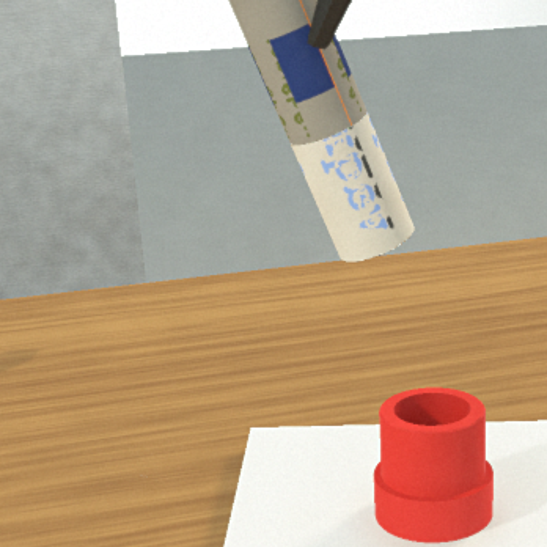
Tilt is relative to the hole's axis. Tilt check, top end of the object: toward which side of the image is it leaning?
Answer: Left

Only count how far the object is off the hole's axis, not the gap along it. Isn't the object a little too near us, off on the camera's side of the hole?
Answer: Yes

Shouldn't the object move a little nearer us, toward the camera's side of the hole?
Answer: No

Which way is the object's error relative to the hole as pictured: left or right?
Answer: Left

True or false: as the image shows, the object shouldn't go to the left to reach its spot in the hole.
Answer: True

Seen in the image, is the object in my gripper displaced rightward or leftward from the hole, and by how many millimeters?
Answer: Leftward, 12.0 mm
